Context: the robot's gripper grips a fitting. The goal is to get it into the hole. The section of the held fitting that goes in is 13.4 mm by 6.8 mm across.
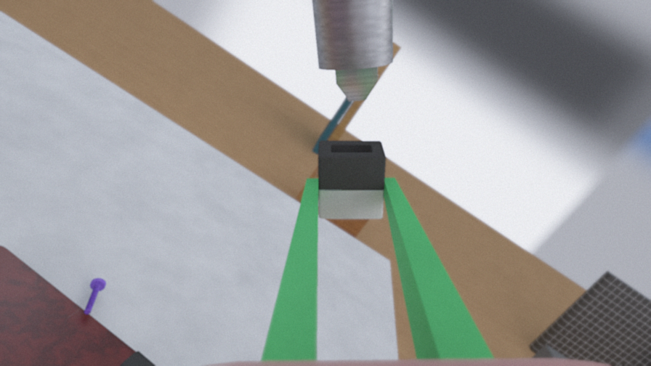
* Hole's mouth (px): (351, 148)
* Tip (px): (357, 99)
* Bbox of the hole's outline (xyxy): [330, 144, 372, 152]
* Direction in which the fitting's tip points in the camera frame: [0.09, 0.86, 0.50]
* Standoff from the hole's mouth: 17 mm
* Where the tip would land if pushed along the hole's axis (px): (356, 148)
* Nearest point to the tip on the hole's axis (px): (352, 99)
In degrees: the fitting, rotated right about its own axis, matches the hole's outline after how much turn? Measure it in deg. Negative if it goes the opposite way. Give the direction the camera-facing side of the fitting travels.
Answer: 0
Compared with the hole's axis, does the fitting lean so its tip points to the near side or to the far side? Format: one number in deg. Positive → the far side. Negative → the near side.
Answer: 5
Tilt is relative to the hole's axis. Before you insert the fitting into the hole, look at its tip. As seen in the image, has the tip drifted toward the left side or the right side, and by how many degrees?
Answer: The right side, 5 degrees
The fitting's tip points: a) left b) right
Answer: b
